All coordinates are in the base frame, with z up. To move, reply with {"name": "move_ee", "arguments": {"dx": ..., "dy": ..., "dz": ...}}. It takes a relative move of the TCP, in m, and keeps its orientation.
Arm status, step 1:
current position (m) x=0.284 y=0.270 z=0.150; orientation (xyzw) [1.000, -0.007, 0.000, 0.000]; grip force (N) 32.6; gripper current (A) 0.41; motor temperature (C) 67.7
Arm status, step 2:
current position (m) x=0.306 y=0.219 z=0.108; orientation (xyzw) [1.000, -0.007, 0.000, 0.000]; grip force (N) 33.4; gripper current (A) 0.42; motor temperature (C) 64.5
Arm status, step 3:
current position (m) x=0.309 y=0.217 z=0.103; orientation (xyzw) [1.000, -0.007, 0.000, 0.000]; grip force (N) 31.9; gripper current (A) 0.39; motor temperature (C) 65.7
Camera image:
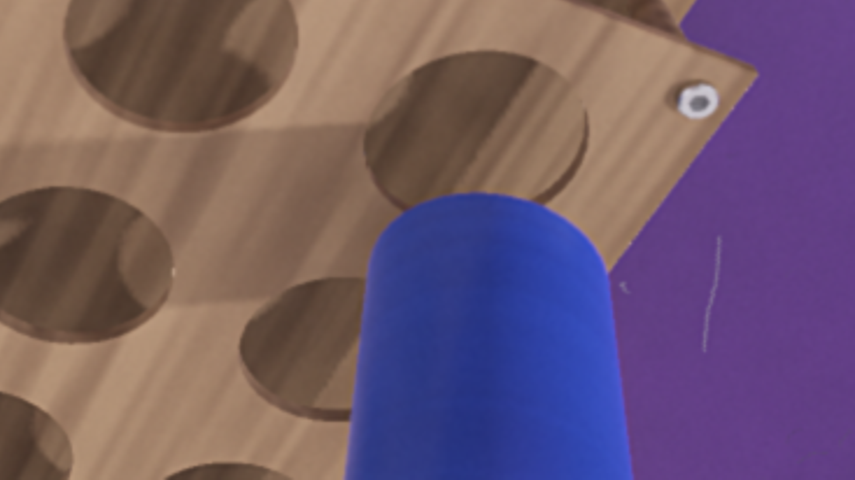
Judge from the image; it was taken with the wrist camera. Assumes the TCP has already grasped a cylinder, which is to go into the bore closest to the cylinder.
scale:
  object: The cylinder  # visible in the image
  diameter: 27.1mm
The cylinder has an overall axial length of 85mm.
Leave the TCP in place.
{"name": "move_ee", "arguments": {"dx": 0.000, "dy": 0.000, "dz": 0.000}}

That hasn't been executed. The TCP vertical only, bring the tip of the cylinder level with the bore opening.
{"name": "move_ee", "arguments": {"dx": 0.000, "dy": 0.000, "dz": -0.012}}
